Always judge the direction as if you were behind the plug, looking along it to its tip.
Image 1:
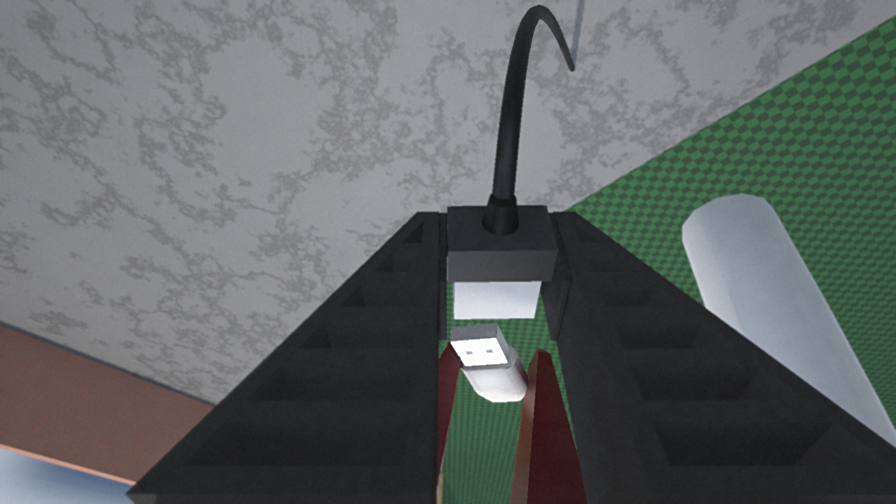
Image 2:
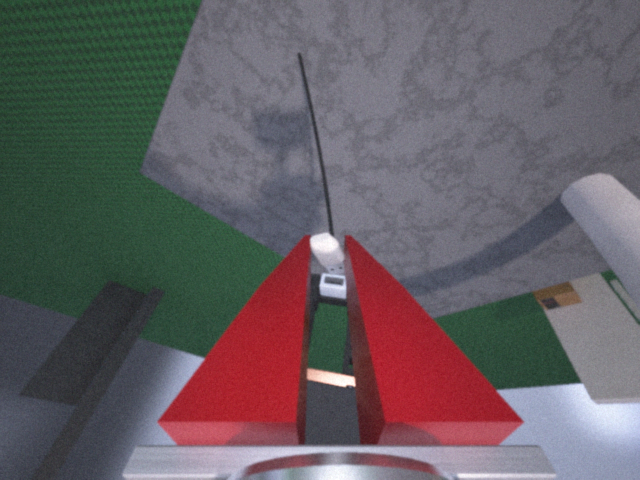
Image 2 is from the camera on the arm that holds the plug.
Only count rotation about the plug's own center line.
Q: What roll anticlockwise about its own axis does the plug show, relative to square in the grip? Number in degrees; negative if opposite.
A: -4
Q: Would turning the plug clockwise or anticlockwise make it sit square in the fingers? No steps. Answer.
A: Anticlockwise
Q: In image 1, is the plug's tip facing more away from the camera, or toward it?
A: Toward
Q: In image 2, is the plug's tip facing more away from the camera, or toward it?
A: Away
